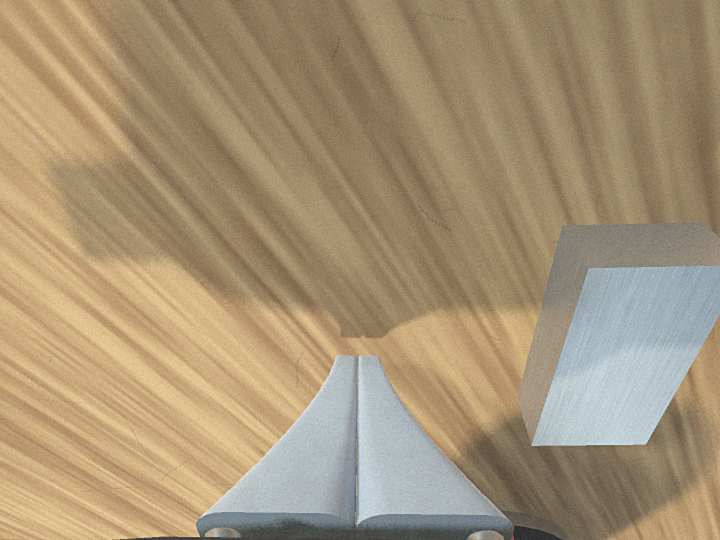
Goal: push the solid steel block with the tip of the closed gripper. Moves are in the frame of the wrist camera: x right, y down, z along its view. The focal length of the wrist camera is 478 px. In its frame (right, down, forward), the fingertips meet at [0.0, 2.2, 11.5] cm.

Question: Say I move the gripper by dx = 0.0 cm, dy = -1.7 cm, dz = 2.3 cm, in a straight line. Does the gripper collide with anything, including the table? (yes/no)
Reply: yes
